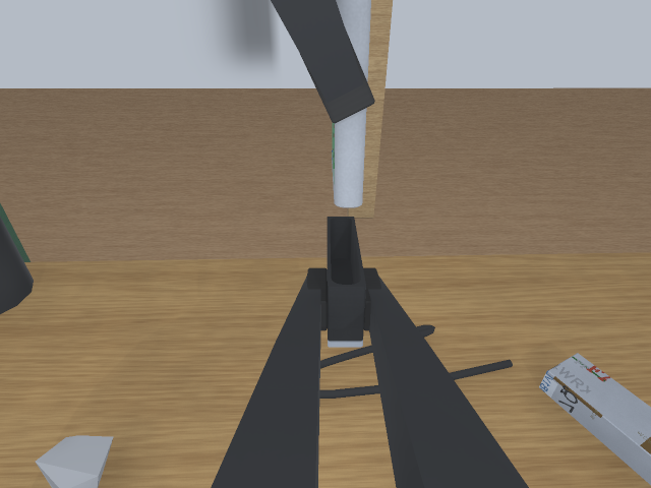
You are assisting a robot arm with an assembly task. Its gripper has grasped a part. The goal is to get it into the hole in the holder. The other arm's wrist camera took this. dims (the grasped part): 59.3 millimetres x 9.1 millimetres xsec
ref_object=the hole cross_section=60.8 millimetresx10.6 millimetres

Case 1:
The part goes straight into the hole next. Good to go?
Yes. It's lined up and straight, so guide it straight in.
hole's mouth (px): (343, 245)
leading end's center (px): (344, 180)
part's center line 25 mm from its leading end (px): (346, 112)
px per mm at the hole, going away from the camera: 1.1
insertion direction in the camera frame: [0.00, 0.90, 0.44]
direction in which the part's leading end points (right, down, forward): [0.00, 0.90, 0.44]
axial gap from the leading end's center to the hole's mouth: 27.7 mm
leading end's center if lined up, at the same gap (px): (344, 180)
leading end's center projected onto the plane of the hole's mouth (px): (343, 245)
